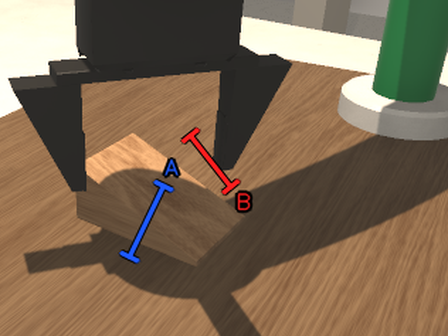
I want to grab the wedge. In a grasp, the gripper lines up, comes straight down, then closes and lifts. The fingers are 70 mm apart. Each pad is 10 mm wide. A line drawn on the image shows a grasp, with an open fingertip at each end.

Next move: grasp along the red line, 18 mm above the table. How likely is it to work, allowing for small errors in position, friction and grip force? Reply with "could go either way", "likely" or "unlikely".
unlikely
